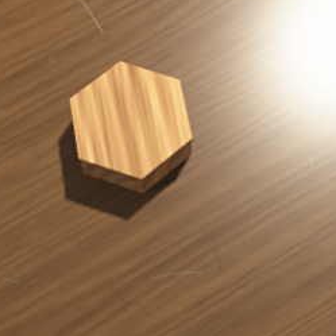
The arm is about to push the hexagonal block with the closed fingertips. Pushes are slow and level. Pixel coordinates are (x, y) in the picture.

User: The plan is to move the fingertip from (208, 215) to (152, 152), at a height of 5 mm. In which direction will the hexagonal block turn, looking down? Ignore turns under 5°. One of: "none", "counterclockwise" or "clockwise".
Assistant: none
